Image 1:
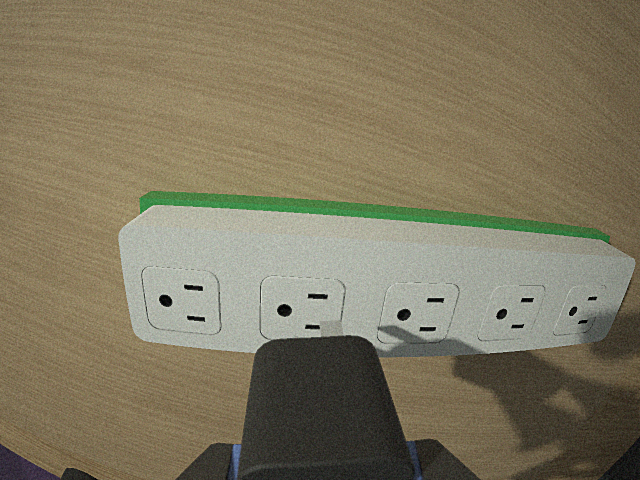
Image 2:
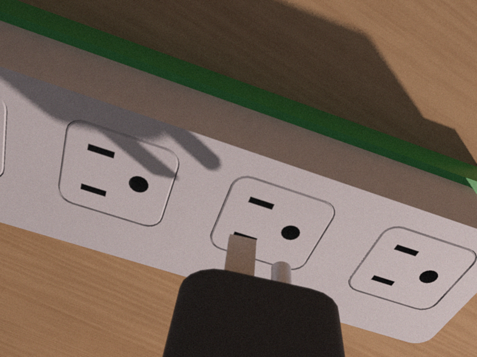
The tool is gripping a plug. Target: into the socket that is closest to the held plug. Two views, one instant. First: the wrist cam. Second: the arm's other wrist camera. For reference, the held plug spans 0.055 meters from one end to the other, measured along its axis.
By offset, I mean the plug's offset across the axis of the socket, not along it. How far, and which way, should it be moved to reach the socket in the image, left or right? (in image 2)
3.2 mm right
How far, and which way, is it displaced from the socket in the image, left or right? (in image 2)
3.2 mm left
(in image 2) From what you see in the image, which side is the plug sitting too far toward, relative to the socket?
The left
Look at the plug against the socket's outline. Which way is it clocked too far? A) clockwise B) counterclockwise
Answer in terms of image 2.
B
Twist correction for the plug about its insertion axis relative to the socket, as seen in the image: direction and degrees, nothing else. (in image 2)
clockwise 6°
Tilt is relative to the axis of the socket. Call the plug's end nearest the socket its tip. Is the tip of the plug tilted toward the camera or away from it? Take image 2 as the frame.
toward
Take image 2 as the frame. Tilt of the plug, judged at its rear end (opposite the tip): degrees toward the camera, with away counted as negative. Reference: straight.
-2°
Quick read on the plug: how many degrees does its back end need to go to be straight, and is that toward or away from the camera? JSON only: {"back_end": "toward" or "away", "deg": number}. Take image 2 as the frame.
{"back_end": "toward", "deg": 2}
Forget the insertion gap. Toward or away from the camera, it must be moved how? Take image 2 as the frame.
Away from the camera
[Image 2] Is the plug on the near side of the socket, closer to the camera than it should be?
Yes
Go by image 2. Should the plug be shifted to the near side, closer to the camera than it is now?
No
